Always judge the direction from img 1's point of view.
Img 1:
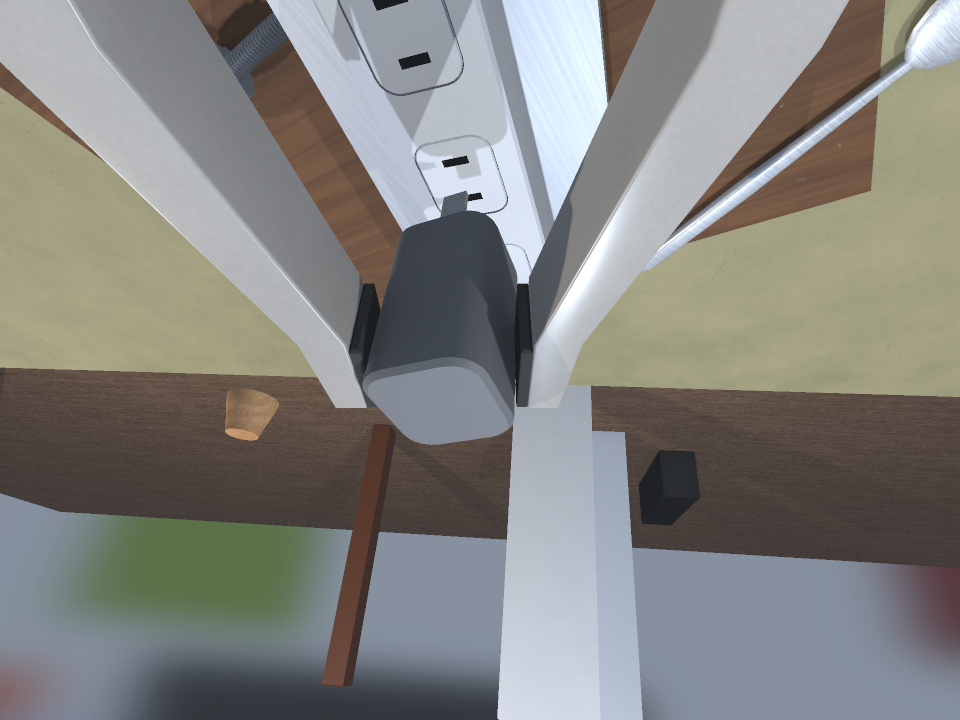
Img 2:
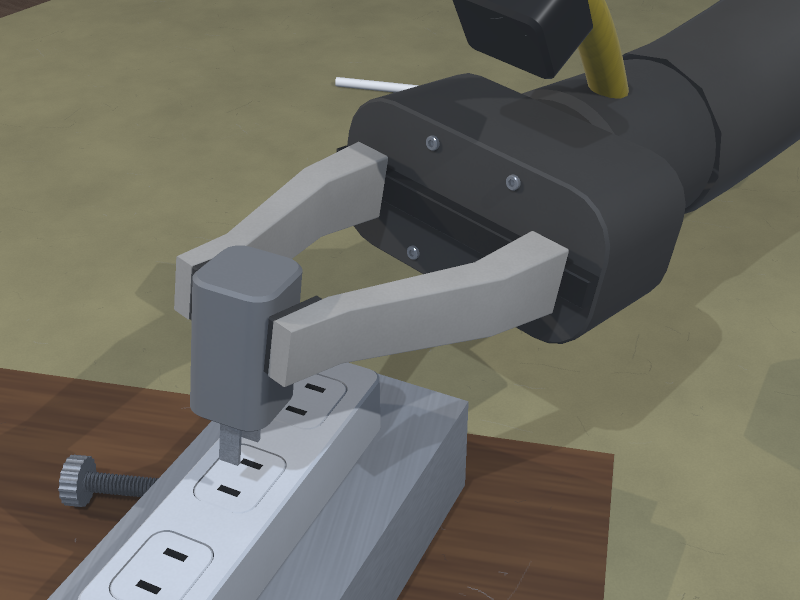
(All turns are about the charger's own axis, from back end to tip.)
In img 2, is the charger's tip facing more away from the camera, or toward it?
Away
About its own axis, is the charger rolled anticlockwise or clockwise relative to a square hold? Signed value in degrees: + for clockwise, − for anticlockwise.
-20
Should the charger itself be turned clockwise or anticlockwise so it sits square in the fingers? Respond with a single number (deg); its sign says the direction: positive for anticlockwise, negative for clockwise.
-20
